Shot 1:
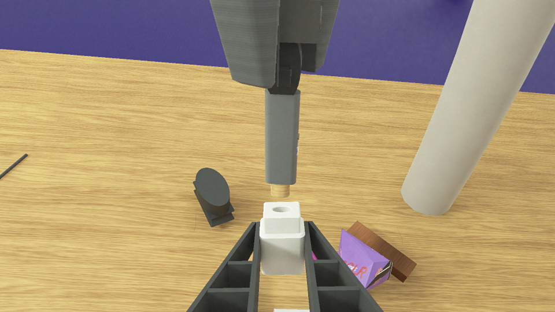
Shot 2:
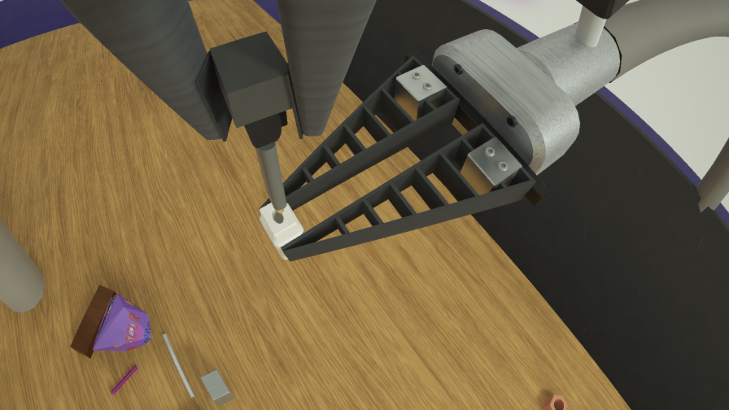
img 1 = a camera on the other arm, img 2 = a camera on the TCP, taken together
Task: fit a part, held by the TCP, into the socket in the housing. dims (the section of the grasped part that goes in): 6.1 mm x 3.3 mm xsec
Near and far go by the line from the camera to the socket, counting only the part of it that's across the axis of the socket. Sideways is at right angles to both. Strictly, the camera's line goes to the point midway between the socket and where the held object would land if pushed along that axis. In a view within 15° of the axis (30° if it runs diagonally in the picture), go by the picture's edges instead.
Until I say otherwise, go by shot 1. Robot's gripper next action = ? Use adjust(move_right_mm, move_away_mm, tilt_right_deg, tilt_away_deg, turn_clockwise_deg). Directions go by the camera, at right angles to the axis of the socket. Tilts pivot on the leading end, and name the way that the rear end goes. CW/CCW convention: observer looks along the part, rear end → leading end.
adjust(0.4, 1.7, -2, 5, -5)
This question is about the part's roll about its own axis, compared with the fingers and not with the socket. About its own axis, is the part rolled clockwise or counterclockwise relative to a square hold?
Counterclockwise
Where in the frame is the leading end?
[280, 194]
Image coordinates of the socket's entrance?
[281, 208]
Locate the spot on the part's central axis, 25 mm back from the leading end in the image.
[281, 125]
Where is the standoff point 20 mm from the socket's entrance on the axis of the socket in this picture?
[280, 155]
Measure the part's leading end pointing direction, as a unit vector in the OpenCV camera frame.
[-0.02, 0.85, 0.53]
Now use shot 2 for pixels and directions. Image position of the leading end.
[278, 206]
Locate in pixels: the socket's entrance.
[277, 215]
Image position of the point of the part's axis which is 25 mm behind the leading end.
[268, 161]
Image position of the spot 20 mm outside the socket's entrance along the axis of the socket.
[264, 189]
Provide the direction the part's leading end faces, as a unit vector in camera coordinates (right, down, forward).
[-0.08, 0.50, 0.86]
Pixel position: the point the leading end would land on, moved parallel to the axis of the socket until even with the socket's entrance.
[282, 214]
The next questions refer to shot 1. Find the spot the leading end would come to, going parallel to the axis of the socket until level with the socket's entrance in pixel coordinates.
[280, 211]
